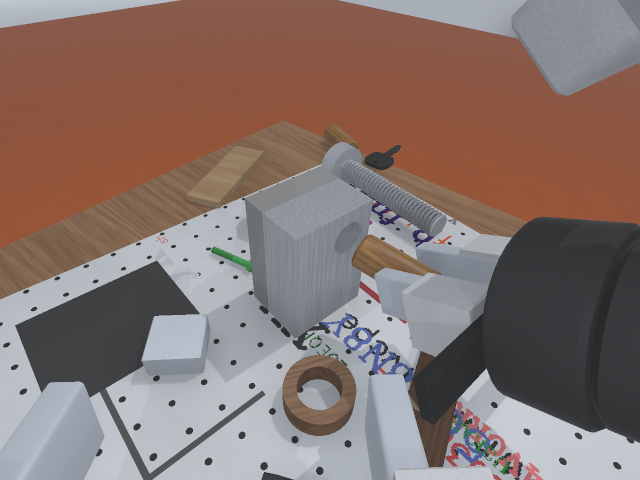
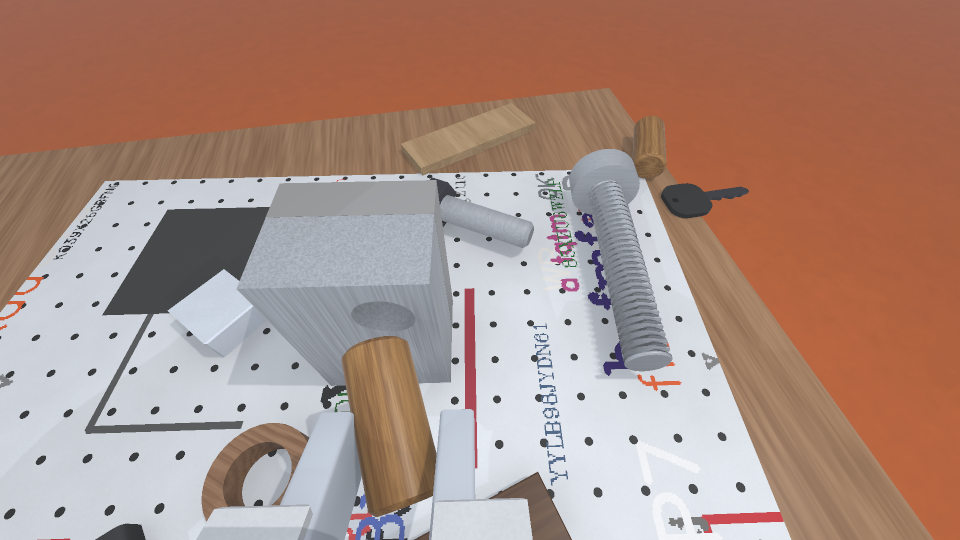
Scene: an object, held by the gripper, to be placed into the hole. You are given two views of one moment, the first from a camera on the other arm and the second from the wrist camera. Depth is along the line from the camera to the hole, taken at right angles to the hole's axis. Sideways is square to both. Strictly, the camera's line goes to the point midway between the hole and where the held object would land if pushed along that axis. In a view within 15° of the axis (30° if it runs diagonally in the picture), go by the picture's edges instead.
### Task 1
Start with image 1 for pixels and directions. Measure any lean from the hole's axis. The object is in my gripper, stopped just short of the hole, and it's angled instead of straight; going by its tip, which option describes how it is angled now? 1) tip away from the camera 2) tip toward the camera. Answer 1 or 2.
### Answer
2
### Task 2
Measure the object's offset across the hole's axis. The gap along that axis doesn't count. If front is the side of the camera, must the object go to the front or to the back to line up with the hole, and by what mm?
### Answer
To the back, 1.0 mm.
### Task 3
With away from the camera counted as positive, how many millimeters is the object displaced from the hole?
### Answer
-1.0 mm
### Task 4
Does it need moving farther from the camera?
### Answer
Yes.
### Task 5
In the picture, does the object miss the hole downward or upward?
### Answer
It misses downward in the picture.
